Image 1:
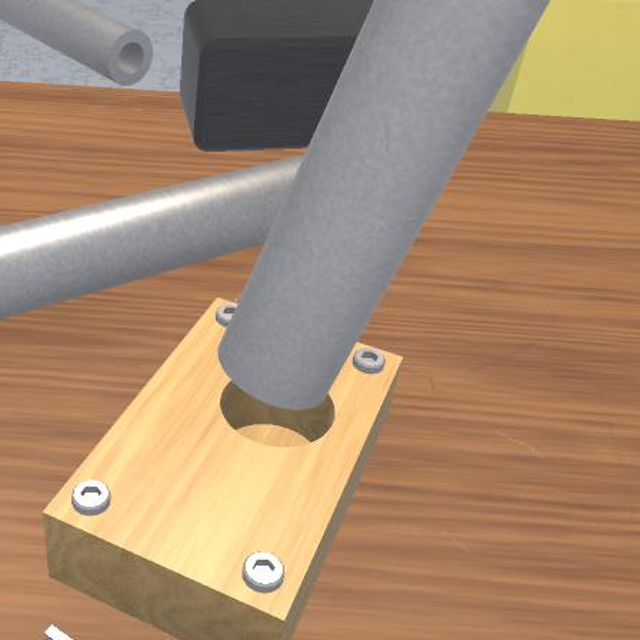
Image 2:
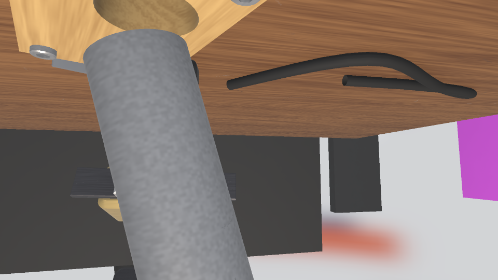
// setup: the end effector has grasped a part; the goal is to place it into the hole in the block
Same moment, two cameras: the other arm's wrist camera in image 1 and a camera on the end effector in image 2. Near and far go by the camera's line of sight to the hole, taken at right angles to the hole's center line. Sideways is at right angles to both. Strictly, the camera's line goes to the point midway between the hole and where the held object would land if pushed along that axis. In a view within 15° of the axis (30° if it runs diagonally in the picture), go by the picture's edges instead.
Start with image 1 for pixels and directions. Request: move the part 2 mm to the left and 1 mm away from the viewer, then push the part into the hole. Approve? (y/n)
No. That move goes the wrong way. Swing the part's back end 16° to the left and 5° toward the viewer, pivoting on its tip. Shift the part 2 mm to the right and 1 mm away from the viewer. Then guide it straight in.
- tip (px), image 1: (272, 368)
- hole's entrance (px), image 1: (277, 405)
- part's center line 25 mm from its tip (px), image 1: (332, 251)
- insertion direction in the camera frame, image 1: [-0.04, 0.80, 0.60]
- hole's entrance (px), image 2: (149, 15)
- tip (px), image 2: (138, 55)
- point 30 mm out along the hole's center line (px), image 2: (143, 156)
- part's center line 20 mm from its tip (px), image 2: (163, 147)
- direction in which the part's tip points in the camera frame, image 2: [-0.28, -0.95, 0.09]
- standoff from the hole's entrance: 9 mm
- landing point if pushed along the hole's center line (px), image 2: (140, 15)
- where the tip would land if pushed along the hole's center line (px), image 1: (267, 406)
